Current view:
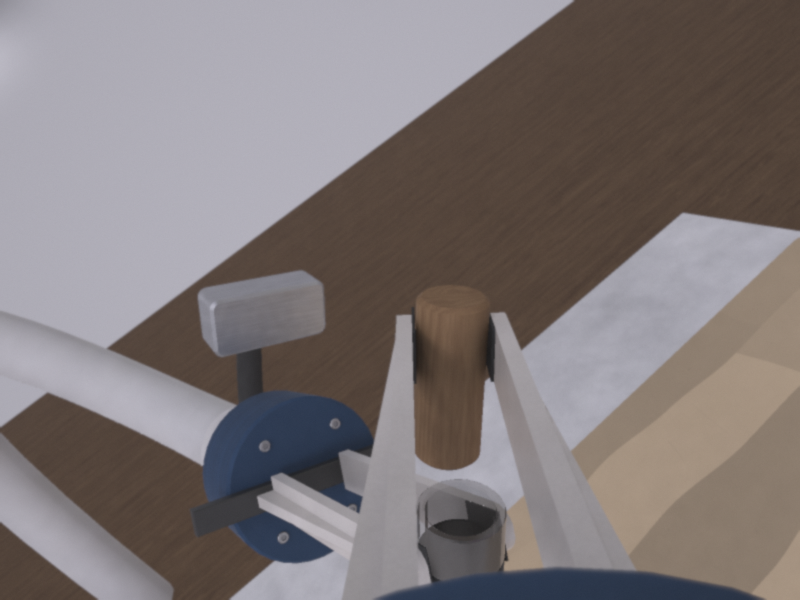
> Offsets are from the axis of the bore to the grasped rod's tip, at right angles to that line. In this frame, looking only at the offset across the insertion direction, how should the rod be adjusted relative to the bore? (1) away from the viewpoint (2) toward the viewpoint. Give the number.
2
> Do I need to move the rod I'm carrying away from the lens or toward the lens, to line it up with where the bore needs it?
I need to move it toward the lens.
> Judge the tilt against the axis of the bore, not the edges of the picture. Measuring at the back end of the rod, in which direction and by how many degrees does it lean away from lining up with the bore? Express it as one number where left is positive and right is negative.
-2.1°
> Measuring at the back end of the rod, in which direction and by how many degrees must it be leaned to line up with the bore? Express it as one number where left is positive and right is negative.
+2.1°
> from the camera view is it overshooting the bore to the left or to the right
to the left
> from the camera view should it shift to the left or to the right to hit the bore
to the right
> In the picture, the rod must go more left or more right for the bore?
More right
